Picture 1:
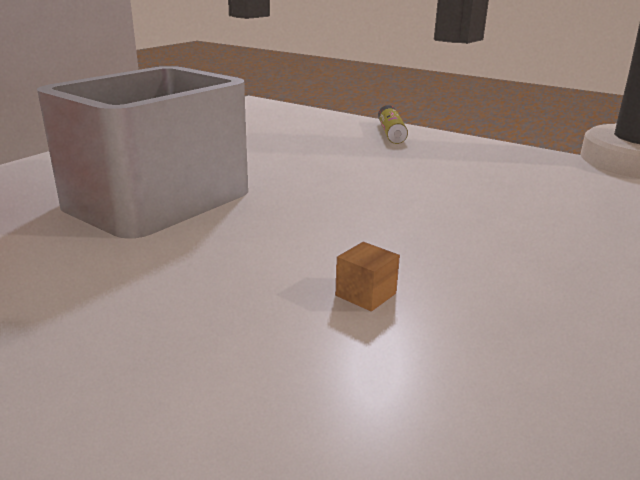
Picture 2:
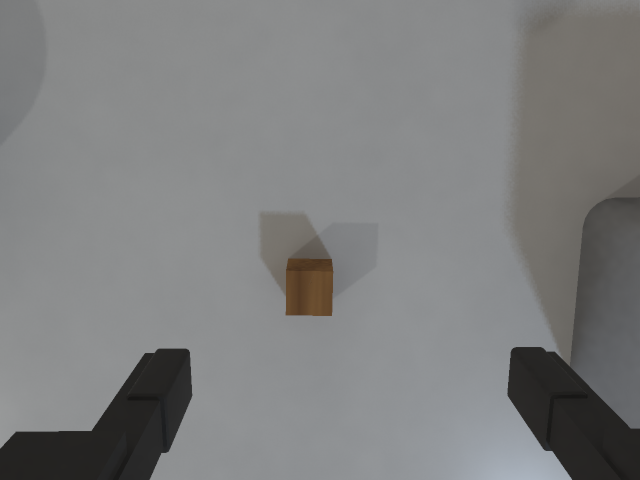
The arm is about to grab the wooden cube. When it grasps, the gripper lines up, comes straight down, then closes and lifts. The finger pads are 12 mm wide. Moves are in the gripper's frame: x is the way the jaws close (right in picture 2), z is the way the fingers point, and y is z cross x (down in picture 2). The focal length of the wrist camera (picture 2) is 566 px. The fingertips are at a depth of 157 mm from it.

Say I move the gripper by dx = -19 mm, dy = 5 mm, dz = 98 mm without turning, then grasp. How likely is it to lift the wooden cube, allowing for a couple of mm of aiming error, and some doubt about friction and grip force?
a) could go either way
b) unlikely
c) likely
b

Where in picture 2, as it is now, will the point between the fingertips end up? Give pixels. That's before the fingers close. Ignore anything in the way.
(294, 282)
